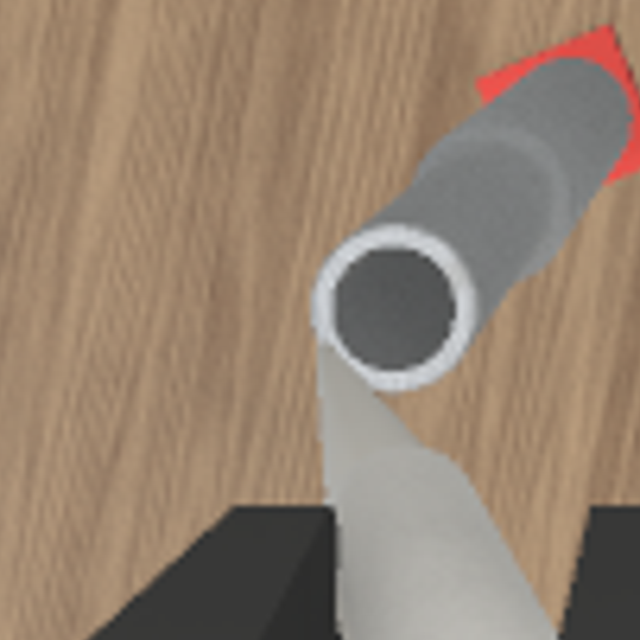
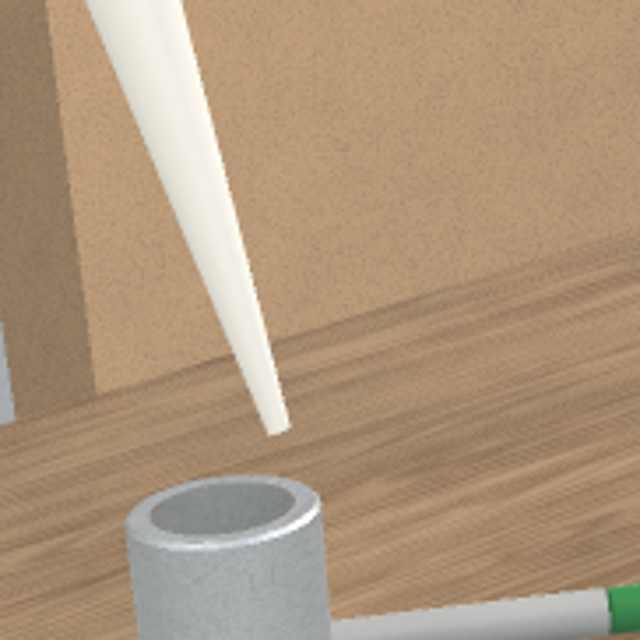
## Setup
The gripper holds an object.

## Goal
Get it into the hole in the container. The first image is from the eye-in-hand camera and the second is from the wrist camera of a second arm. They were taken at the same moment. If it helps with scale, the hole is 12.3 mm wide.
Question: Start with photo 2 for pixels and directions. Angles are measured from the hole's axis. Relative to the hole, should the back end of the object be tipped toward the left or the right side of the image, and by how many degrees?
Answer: Toward the right side, 13 degrees
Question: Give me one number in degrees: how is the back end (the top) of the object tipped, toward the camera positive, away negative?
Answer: -14°
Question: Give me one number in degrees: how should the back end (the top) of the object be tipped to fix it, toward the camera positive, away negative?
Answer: +14°
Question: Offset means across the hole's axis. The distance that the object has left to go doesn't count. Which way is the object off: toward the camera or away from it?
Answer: Toward the camera, 2.0 mm.
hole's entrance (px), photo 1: (393,308)
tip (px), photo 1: (325,353)
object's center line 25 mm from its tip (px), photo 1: (354,421)
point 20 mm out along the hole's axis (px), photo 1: (344,361)
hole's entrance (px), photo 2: (221,508)
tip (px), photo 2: (279,431)
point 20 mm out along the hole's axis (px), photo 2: (197,270)
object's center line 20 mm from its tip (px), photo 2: (198,191)
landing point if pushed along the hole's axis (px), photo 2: (286,508)
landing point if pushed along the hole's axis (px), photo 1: (342,336)
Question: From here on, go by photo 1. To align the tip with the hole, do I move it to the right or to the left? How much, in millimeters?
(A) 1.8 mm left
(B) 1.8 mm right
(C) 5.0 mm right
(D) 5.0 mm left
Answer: C
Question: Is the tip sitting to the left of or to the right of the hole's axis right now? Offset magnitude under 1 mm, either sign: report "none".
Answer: left
